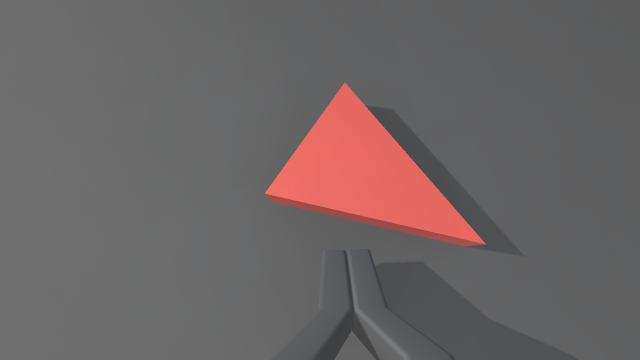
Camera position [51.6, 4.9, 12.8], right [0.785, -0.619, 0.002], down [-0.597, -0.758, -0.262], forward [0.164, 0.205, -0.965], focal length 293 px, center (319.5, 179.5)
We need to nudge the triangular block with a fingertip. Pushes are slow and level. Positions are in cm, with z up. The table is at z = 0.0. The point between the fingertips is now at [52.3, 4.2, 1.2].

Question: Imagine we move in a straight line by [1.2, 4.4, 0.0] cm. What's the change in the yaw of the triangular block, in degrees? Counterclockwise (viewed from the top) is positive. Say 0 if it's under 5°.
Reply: -30

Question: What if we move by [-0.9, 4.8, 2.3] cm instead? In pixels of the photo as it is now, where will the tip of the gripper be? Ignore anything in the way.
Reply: [241, 164]
